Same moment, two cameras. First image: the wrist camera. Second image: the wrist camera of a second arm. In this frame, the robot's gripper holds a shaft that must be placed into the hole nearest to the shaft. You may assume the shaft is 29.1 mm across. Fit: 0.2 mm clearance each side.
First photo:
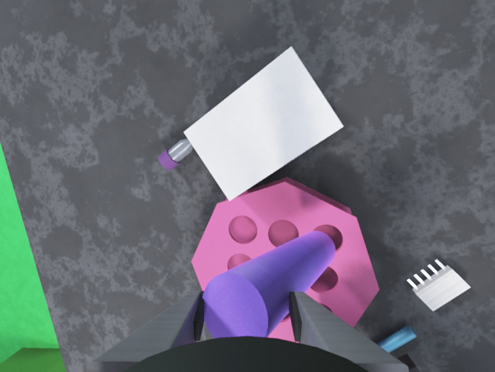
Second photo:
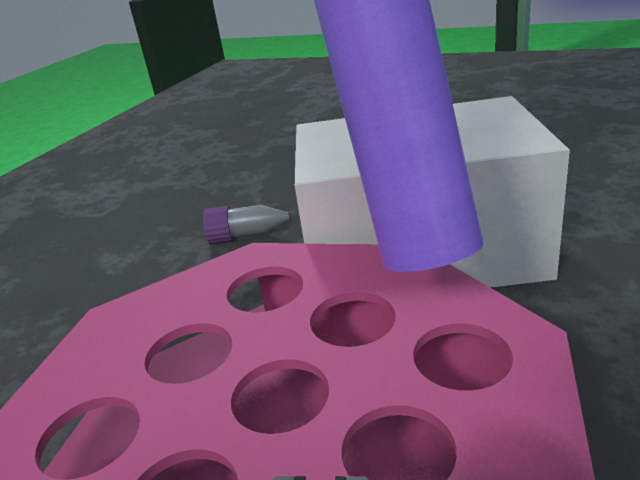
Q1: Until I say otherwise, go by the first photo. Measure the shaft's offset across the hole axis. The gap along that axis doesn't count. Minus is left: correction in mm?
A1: 9.2 mm
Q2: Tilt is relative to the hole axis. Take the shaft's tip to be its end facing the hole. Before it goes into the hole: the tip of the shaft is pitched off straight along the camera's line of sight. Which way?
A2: Away from the lens
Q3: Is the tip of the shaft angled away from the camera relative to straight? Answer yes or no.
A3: yes
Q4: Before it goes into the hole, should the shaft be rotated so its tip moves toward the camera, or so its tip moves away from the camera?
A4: It should be rotated so its tip moves toward the camera.
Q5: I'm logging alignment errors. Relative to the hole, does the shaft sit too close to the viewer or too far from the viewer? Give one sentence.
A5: It sits too close to the viewer.
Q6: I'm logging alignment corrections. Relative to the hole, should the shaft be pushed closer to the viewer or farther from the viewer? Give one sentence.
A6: It should be pushed farther from the viewer.
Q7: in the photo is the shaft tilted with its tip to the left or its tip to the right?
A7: right
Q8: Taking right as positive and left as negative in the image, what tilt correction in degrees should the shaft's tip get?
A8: -14°
